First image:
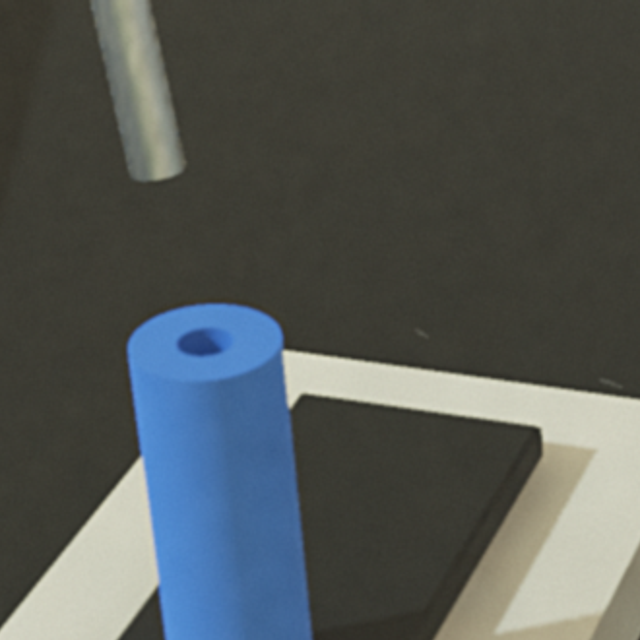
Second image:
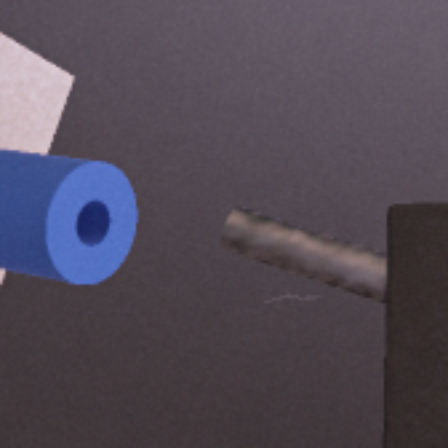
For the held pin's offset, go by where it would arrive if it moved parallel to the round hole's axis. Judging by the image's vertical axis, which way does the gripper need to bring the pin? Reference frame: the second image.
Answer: Down
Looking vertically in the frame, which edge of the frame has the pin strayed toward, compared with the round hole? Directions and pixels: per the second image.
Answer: The top edge
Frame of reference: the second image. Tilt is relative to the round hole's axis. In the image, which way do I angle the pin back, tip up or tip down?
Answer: Tip down
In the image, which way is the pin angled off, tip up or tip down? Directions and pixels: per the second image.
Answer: Tip up
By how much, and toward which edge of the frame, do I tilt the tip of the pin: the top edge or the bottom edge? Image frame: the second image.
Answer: 8.0° toward the bottom edge
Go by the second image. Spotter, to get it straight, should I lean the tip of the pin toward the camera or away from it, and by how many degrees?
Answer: Away from the camera, 7.8°
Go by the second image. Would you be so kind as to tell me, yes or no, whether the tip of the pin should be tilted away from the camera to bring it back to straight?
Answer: Yes
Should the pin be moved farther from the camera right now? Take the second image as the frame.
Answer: No
